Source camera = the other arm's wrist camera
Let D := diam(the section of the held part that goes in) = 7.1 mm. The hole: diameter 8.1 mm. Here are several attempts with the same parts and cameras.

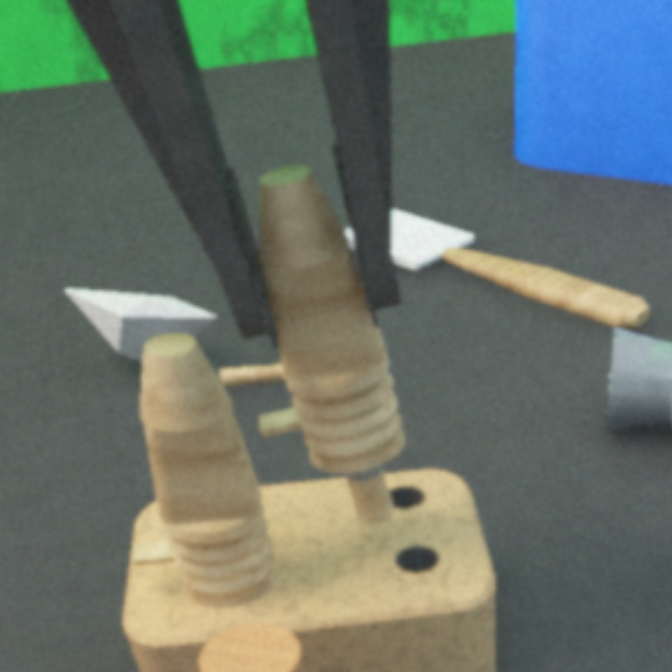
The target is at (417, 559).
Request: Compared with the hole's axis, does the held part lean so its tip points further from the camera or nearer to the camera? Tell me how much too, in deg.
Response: 0°
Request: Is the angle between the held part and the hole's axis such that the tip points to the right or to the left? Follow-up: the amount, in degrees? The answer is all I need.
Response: Right, 7°

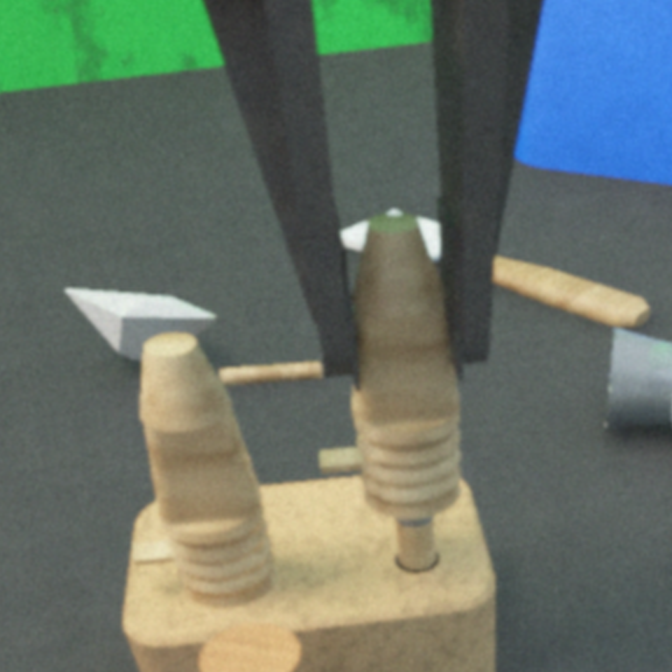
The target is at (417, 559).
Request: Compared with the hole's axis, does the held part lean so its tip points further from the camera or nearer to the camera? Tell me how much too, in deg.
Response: 0°
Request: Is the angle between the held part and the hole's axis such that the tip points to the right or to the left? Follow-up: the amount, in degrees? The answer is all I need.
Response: 0°

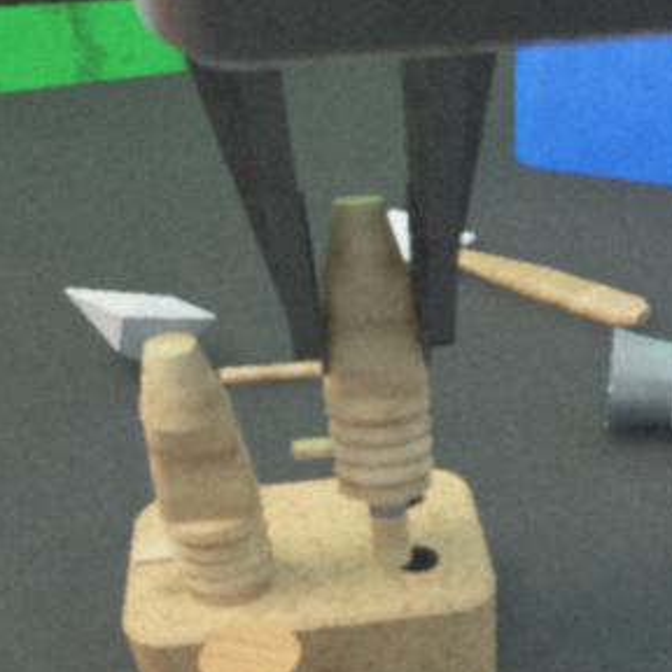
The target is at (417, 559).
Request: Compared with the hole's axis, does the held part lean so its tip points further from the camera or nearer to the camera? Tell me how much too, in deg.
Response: Nearer, 11°
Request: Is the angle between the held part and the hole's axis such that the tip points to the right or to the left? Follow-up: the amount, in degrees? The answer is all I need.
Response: 0°

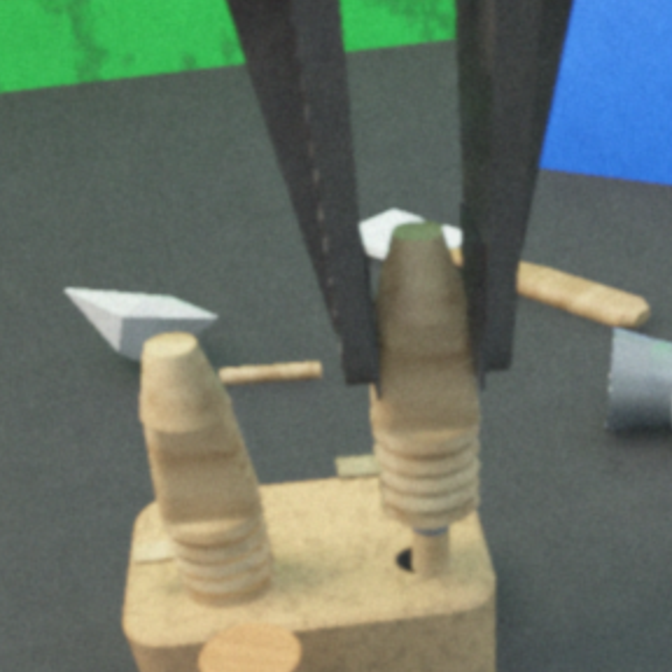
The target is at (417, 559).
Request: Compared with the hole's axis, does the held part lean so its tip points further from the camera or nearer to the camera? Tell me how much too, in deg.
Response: 0°
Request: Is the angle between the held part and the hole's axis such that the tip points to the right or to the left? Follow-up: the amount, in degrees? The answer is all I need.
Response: Left, 1°

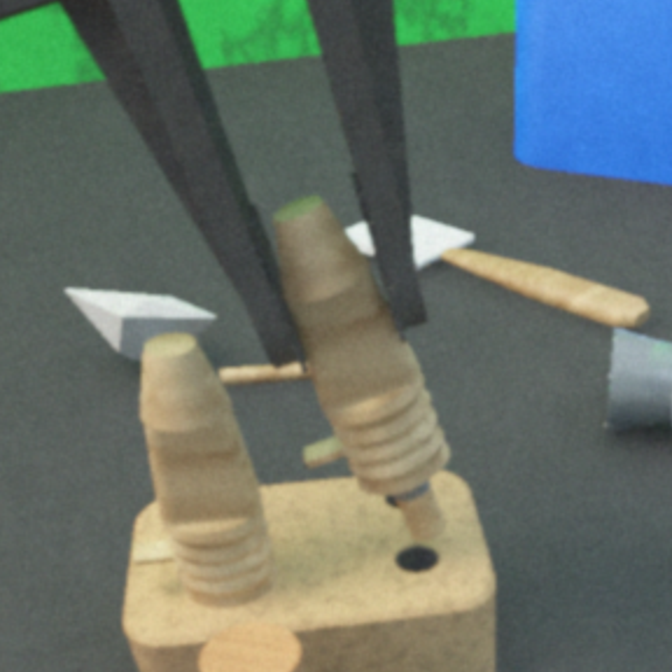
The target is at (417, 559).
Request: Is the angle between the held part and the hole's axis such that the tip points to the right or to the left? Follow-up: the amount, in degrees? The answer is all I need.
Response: Right, 16°

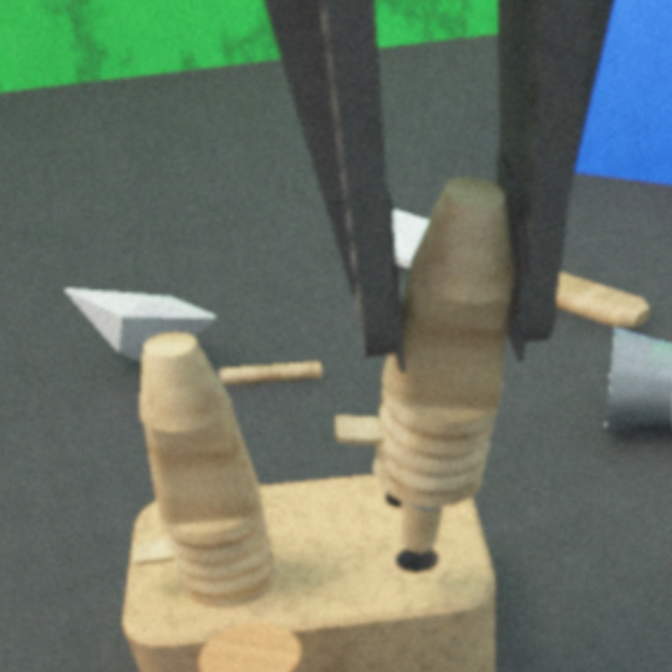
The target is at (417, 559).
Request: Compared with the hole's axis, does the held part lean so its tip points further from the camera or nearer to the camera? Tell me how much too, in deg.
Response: Further, 9°
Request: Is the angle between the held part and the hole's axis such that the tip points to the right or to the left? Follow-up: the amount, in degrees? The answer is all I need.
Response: Left, 10°

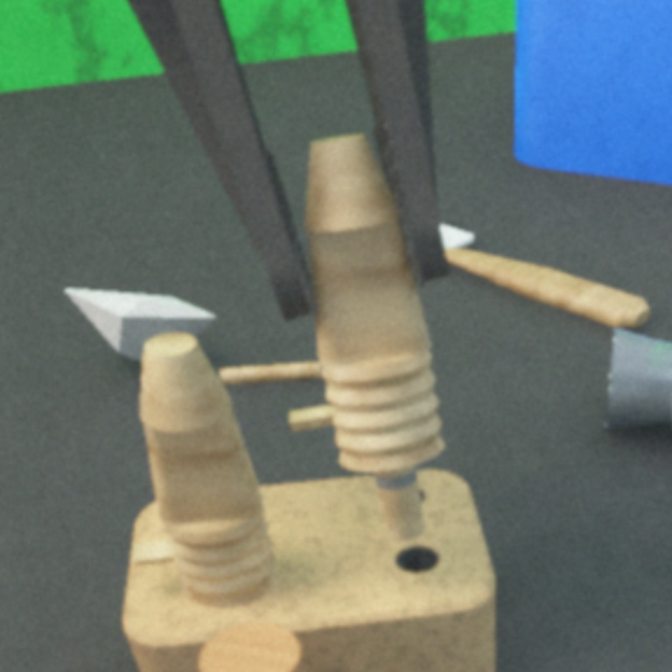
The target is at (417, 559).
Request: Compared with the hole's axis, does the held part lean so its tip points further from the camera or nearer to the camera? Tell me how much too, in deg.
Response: Nearer, 12°
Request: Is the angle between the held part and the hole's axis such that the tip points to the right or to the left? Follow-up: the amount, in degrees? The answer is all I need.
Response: Right, 5°

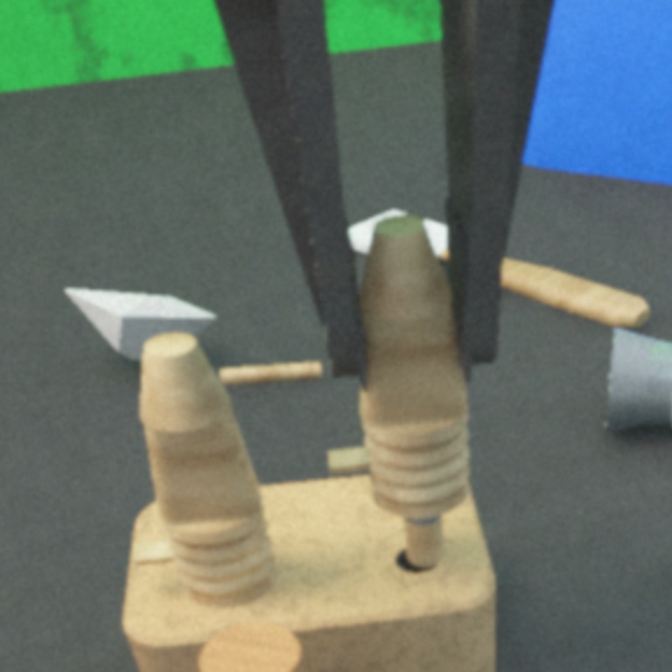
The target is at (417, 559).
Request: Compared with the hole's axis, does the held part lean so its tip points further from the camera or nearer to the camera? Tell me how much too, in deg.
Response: Further, 2°
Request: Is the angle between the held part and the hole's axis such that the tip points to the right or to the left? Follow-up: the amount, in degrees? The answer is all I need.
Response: Right, 1°
